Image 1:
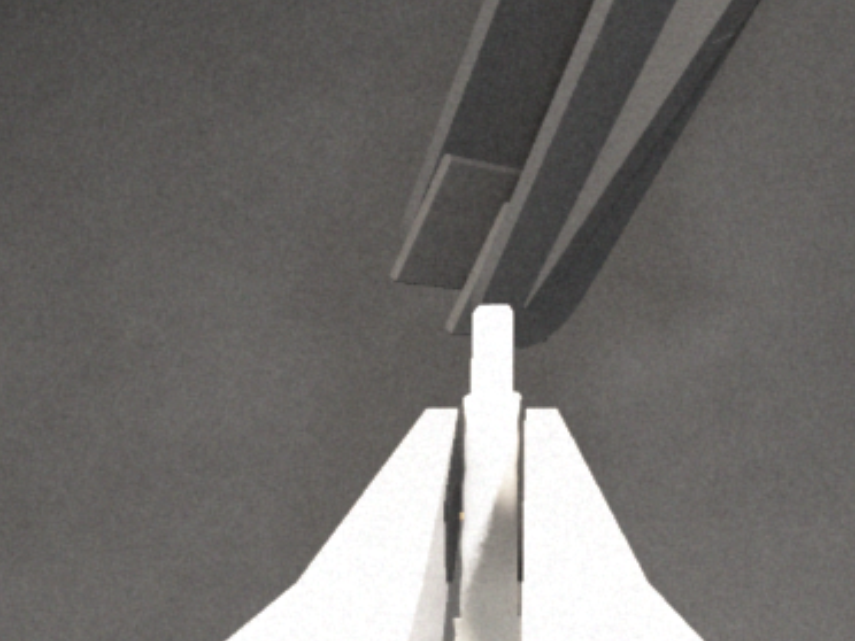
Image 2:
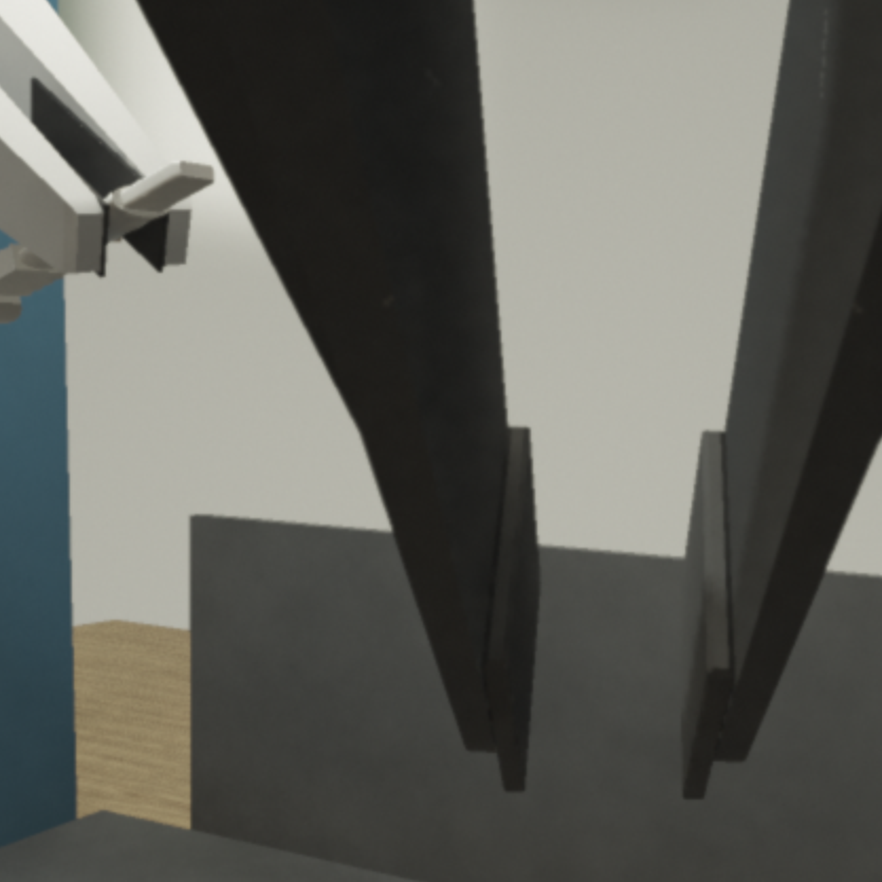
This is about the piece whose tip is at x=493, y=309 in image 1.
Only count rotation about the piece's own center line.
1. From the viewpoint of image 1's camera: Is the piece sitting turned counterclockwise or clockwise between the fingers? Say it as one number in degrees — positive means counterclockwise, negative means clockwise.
8
